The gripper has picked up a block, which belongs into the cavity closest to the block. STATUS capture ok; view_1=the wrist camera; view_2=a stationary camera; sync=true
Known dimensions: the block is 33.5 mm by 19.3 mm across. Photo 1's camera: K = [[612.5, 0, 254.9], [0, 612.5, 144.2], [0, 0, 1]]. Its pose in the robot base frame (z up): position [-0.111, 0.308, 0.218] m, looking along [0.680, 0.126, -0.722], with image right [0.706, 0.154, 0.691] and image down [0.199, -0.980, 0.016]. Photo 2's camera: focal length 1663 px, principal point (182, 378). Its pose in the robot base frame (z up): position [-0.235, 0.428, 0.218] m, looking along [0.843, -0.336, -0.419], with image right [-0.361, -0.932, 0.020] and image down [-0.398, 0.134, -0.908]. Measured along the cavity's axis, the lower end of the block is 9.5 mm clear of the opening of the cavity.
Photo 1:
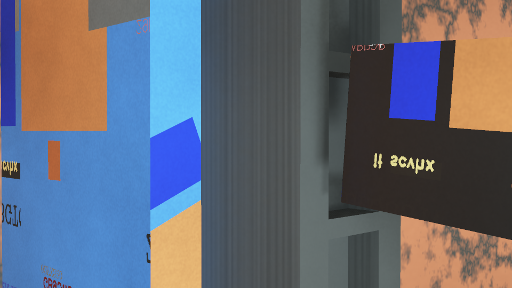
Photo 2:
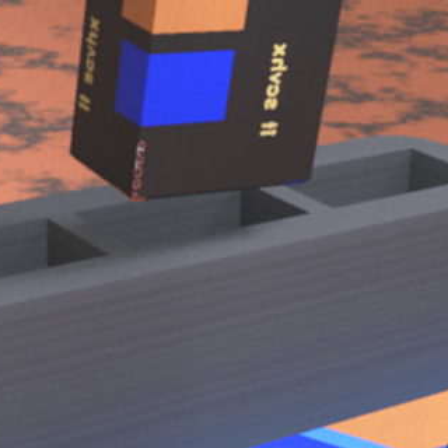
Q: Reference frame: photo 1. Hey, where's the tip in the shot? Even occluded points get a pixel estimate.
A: (373, 125)

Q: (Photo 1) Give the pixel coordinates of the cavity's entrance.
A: (355, 144)

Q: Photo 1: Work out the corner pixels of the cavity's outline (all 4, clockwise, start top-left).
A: (328, 71), (379, 76), (379, 211), (328, 219)

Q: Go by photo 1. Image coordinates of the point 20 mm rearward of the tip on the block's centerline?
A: (450, 131)

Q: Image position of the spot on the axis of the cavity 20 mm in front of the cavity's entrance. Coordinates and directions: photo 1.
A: (429, 146)

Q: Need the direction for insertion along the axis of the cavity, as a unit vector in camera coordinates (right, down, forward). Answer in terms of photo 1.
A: [-0.69, -0.02, 0.72]

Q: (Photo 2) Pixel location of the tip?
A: (190, 171)

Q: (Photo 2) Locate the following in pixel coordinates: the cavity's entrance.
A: (192, 213)

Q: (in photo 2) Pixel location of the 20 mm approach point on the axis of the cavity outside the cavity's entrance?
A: (194, 94)

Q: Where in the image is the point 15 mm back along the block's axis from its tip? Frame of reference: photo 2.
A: (203, 80)

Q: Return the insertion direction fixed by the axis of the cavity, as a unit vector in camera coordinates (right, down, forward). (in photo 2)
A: [-0.02, 0.91, 0.42]

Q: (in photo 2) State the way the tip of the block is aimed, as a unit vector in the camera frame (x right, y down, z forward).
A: [-0.13, 0.88, 0.45]

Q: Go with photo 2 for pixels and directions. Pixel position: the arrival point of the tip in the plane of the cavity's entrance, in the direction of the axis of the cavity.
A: (188, 228)

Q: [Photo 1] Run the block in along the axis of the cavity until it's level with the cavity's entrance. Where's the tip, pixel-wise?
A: (340, 125)

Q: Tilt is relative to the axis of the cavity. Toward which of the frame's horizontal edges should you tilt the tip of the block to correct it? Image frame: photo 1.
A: Toward the bottom edge

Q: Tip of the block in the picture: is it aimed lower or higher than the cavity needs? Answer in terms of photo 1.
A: higher

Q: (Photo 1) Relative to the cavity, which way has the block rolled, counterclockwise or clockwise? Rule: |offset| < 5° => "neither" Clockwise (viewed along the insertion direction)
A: neither

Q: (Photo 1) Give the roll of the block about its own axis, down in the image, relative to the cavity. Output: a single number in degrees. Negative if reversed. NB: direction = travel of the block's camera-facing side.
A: -1

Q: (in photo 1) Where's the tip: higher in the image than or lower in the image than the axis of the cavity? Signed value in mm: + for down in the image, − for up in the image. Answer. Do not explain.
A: -5

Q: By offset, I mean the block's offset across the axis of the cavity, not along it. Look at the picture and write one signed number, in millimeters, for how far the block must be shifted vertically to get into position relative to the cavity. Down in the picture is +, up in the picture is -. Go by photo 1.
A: +5 mm

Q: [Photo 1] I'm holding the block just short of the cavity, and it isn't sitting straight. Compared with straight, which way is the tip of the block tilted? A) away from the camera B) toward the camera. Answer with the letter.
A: A

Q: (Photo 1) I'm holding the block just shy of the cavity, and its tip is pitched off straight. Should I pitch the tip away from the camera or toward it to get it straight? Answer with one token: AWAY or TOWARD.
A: TOWARD

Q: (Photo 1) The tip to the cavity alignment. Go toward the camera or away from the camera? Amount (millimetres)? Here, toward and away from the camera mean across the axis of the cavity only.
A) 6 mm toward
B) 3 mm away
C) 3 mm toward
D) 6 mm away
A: D

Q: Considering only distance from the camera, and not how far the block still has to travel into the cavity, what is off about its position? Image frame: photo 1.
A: It is too close to the camera

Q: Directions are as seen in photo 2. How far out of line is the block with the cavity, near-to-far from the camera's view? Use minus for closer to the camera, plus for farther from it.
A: -7 mm

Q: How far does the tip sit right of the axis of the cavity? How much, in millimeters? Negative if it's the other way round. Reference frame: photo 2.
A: 0
